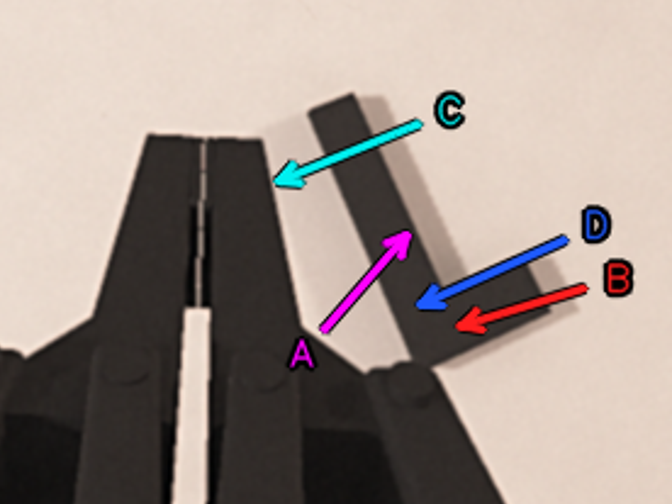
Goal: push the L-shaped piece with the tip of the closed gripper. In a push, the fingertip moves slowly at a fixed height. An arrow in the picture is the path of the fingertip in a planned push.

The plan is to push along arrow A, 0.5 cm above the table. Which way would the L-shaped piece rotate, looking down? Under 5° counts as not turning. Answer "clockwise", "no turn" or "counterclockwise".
no turn
